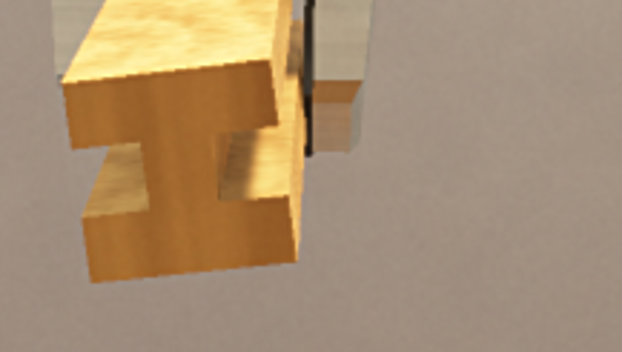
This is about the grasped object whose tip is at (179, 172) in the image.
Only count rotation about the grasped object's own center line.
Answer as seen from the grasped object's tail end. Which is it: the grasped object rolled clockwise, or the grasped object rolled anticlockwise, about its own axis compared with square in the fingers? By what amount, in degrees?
clockwise, 8 degrees

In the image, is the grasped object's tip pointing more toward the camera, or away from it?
toward
